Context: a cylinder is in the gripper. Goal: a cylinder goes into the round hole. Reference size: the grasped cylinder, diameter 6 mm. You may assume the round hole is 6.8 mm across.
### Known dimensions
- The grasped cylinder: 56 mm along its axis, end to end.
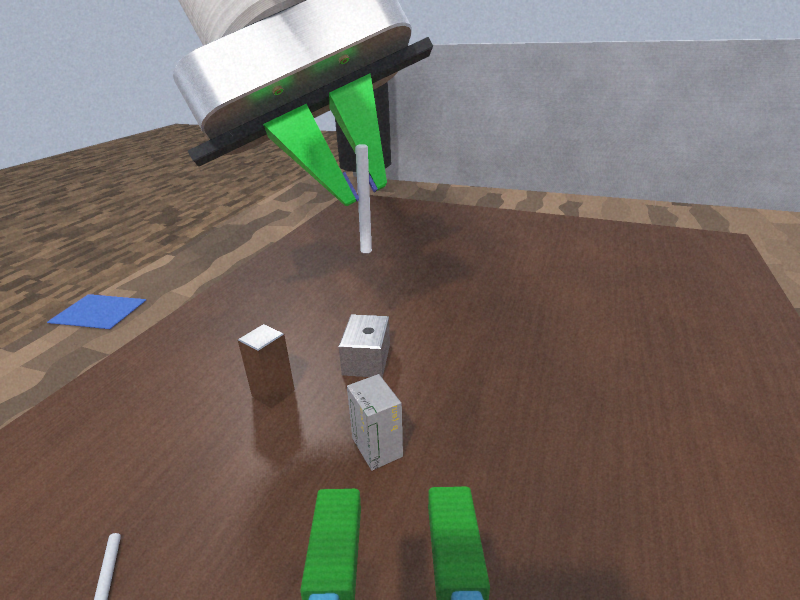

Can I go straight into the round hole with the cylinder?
Not yet. Swing the cylinder's back end 3.1° nearer to the camera, pivoting on its leading end. Move the cylinder 1.8 mm to the left and 11.4 mm nearer to the camera. Then push it straight in.

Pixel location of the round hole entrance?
(368,330)

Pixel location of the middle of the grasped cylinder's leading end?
(366,252)

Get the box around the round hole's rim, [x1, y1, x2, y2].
[362, 327, 374, 334]

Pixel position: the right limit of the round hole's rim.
(374,330)

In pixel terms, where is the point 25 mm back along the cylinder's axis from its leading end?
(364,207)

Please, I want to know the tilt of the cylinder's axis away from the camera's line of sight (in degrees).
68.0

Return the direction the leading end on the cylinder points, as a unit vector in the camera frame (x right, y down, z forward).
[0.01, 0.88, 0.48]

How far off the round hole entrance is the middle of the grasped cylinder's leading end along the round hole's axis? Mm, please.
44.2 mm

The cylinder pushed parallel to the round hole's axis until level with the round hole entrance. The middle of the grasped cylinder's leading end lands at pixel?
(370,319)

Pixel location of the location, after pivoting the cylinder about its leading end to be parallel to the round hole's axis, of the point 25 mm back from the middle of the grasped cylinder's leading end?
(363,207)

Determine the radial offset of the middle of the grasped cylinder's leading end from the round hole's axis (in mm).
11.5

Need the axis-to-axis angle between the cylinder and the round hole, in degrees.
3.3
